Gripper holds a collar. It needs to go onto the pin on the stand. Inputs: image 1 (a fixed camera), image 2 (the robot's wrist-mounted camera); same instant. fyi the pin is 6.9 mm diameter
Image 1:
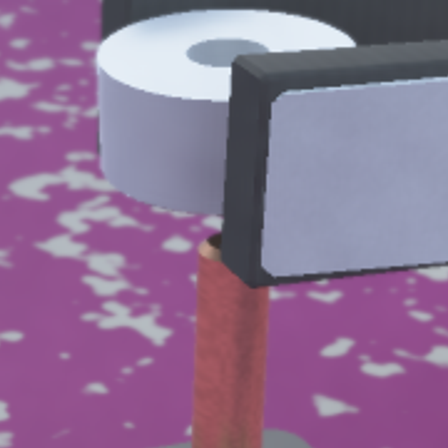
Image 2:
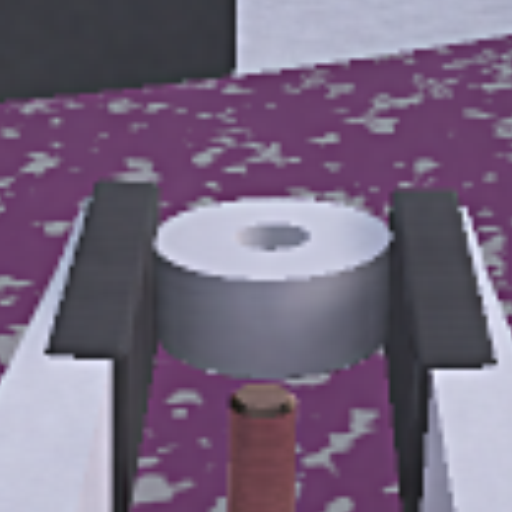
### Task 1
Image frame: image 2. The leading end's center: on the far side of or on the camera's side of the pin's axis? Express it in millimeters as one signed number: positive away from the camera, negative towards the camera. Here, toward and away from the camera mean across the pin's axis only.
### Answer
0.6

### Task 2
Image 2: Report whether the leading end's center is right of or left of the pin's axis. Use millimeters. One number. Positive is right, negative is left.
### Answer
1.0

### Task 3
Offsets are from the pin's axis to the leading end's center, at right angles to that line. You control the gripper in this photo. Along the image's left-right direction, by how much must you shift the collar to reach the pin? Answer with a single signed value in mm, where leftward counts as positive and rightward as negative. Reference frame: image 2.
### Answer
+1.0 mm
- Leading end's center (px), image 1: [228, 165]
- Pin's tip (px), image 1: [235, 241]
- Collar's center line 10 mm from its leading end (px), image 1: [227, 59]
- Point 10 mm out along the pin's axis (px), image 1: [240, 137]
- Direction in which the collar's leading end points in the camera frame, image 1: [0.01, 0.85, 0.53]
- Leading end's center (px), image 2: [273, 332]
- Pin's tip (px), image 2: [262, 395]
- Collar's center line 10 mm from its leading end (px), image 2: [272, 242]
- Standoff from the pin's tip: 7.1 mm
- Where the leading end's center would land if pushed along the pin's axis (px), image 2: [272, 392]
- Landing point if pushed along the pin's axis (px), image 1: [225, 238]
